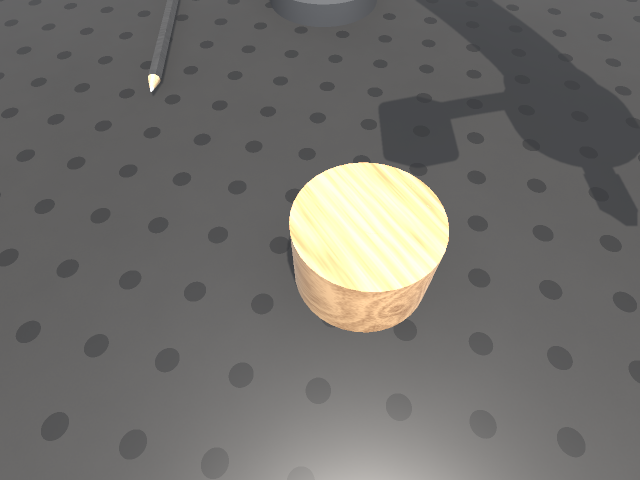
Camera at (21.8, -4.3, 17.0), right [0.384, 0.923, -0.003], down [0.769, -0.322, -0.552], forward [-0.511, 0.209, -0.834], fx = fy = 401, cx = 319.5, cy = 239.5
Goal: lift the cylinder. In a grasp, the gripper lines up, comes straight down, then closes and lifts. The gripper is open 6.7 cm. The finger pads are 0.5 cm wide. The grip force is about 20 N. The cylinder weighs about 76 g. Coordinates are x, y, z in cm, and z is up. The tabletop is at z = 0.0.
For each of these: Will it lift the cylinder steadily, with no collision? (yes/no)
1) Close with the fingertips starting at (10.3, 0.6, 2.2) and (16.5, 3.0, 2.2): yes
